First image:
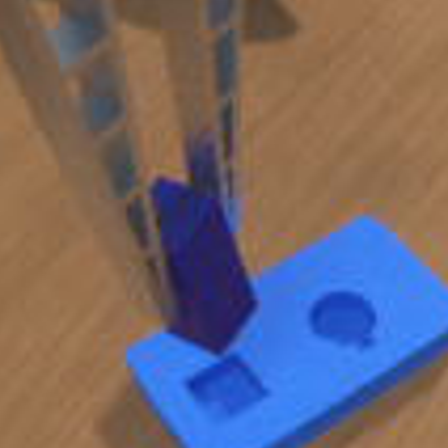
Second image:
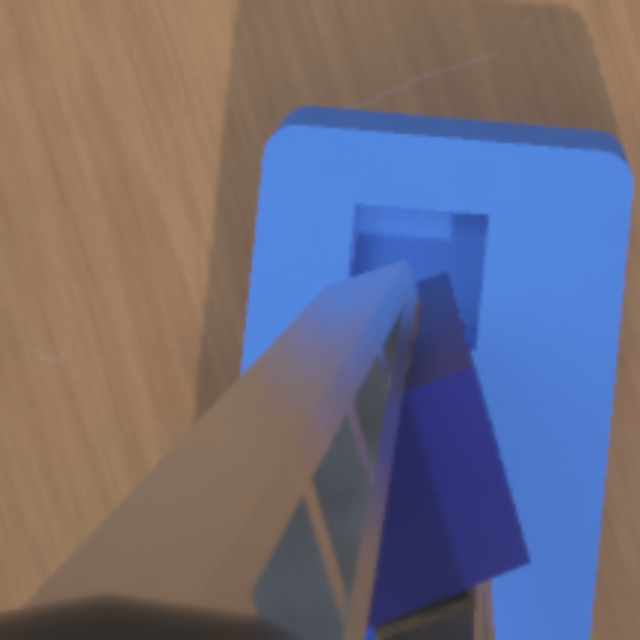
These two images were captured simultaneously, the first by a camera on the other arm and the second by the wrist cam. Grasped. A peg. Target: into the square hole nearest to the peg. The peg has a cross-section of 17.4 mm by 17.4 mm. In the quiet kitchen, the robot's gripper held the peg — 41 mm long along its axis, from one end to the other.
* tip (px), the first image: [212, 319]
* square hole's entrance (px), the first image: [225, 388]
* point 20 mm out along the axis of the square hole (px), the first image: [218, 348]
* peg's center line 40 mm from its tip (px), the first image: [166, 215]
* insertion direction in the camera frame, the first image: [0.01, 0.68, 0.74]
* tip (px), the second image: [396, 372]
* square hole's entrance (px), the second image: [415, 276]
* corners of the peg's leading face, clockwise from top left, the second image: [299, 324], [447, 271], [491, 421], [343, 477]
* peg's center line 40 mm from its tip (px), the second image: [406, 497]
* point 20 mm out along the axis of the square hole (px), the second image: [404, 330]
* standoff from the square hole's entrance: 33 mm
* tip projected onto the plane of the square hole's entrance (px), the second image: [415, 276]
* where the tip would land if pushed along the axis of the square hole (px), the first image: [225, 388]
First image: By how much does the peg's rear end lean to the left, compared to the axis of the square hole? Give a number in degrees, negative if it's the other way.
8
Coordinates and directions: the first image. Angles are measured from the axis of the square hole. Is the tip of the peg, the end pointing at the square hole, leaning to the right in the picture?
Yes
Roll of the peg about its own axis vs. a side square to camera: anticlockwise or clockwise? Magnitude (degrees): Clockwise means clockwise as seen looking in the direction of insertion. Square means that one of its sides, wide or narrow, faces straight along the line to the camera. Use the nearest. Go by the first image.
anticlockwise, 35°
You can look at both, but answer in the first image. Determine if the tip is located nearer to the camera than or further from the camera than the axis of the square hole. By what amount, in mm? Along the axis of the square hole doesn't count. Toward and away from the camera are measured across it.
0 mm
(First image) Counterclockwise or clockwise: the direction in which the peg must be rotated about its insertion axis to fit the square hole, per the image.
clockwise
